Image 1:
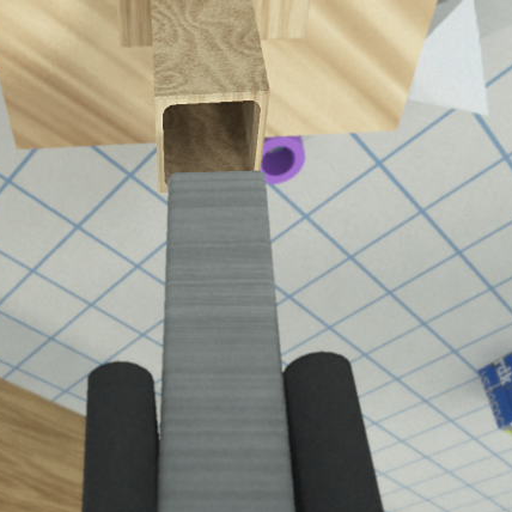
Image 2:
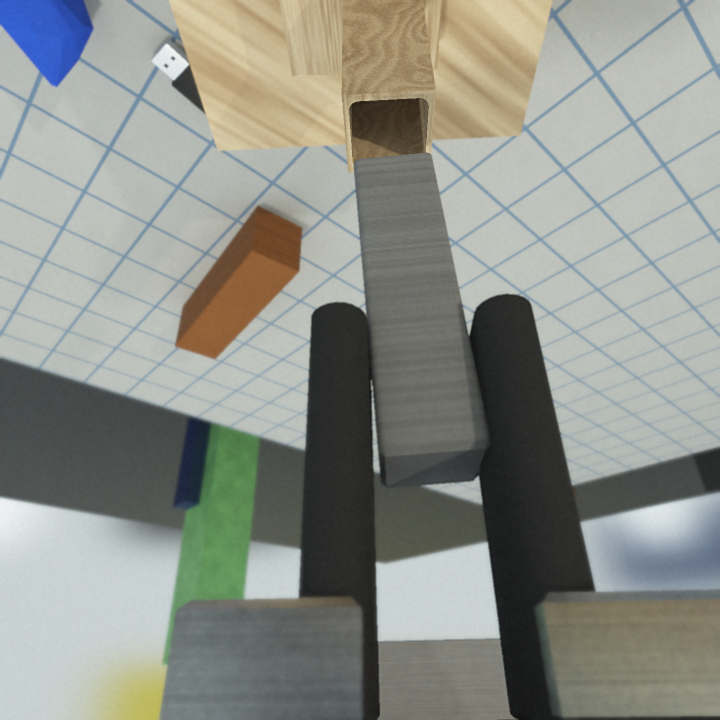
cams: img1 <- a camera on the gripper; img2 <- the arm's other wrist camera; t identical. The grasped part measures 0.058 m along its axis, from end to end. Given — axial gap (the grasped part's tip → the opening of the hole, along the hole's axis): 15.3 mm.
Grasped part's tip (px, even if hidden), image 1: (215, 207)
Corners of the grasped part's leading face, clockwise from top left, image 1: (173, 174), (259, 171), (252, 238), (175, 240)
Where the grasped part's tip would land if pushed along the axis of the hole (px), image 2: (389, 134)
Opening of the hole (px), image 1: (210, 147)
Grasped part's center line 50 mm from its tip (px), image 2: (425, 419)
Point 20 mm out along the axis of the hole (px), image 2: (393, 202)
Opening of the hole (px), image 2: (388, 135)
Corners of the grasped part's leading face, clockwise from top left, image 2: (357, 159), (427, 153), (424, 206), (361, 212)
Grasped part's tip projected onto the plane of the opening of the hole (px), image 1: (209, 148)
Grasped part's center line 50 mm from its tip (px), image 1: (222, 494)
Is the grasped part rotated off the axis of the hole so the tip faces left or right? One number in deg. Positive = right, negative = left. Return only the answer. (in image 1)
3
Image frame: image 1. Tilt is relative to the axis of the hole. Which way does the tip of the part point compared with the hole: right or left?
Right
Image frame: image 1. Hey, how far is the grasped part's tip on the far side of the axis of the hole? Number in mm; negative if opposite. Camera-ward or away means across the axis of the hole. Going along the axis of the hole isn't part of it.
0.1
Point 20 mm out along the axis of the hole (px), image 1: (218, 227)
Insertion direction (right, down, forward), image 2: [-0.01, -0.85, 0.52]
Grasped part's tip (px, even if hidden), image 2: (392, 184)
